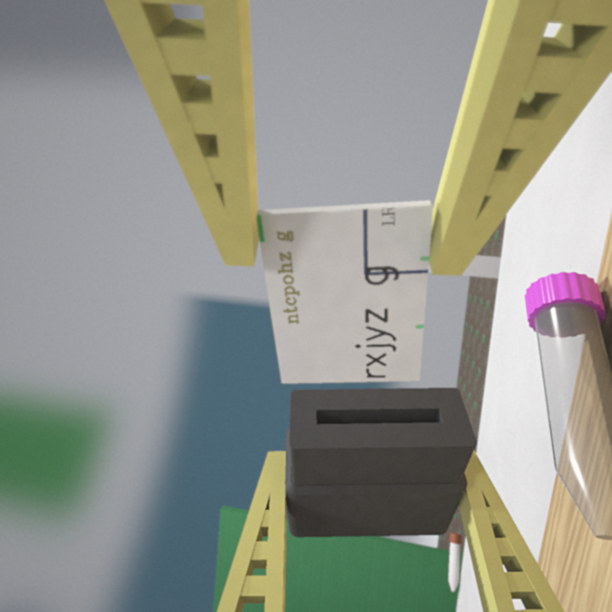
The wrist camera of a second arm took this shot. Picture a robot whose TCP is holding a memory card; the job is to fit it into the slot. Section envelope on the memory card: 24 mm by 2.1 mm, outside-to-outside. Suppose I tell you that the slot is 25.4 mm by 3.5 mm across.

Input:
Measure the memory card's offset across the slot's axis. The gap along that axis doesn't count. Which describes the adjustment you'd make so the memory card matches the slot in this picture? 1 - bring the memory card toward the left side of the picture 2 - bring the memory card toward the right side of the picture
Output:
2
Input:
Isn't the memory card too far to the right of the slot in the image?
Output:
No
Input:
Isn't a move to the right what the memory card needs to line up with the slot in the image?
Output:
Yes
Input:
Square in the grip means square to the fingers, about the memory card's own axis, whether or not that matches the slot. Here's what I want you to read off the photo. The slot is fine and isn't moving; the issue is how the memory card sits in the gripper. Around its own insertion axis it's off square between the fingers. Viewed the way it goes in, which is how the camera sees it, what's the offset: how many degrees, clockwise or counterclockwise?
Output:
2 degrees clockwise
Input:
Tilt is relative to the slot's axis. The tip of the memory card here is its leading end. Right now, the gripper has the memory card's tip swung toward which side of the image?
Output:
Right
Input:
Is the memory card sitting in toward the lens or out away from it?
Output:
in
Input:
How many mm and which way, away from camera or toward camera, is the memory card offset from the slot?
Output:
4 mm toward the camera.
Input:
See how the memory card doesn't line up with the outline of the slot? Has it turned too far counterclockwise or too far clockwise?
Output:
clockwise
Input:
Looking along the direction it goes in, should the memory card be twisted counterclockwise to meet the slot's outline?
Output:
Yes.
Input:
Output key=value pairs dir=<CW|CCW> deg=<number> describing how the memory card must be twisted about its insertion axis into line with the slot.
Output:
dir=CCW deg=4
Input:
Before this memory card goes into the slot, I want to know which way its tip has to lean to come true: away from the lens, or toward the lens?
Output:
Away from the lens
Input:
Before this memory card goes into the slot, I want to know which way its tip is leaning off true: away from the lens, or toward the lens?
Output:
Toward the lens
